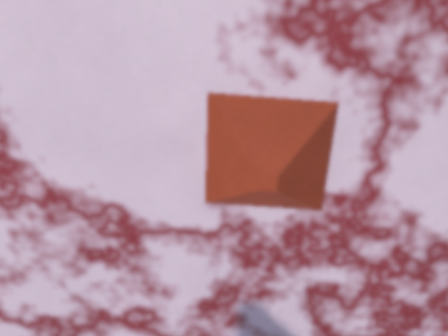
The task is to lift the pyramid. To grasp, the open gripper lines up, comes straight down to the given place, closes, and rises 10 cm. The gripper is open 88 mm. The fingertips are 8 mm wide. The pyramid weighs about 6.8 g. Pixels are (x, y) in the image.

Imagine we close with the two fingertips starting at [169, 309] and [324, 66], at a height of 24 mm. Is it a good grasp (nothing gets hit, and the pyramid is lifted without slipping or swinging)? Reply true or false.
false
